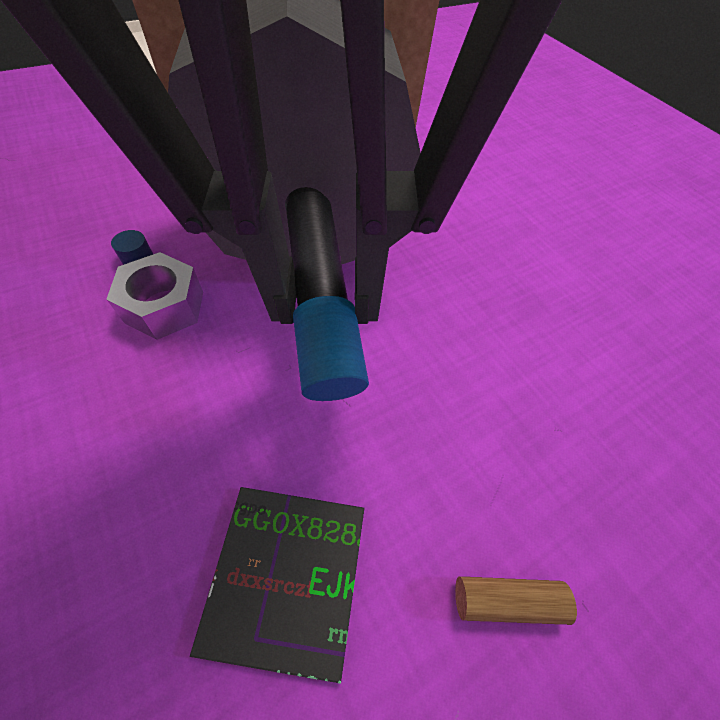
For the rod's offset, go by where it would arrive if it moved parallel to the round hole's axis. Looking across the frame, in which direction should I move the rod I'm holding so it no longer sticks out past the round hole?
To the left.
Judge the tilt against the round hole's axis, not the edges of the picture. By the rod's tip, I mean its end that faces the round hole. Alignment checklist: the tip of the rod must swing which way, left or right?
right
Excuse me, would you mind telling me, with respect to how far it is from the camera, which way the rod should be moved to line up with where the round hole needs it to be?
Farther from the camera
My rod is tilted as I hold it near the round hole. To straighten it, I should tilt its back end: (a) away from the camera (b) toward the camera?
b
